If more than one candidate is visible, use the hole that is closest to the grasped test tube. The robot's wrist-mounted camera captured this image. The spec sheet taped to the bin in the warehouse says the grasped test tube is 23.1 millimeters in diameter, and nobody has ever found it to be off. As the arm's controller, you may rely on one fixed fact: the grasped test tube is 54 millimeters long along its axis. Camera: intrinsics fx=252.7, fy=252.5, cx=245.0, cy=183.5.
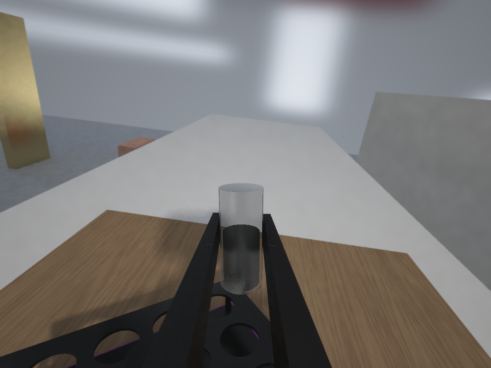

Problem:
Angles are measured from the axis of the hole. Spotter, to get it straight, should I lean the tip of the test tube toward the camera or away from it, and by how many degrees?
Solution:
Away from the camera, 4.4°
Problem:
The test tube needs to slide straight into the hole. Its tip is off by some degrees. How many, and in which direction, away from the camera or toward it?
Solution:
4.4 degrees, toward the camera.
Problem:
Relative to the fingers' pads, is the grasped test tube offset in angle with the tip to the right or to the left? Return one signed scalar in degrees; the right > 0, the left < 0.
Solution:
+1.6
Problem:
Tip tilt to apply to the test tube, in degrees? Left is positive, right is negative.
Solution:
+1.9°
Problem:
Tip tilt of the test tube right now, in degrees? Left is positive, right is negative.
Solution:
-1.9°
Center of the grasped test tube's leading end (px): [241, 283]
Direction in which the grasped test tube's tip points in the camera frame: [0.00, 0.98, 0.19]
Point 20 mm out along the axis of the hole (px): [240, 310]
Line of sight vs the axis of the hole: 43.3°
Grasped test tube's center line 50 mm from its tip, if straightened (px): [244, 197]
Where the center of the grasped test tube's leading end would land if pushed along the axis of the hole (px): [239, 338]
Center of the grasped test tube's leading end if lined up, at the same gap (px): [241, 282]
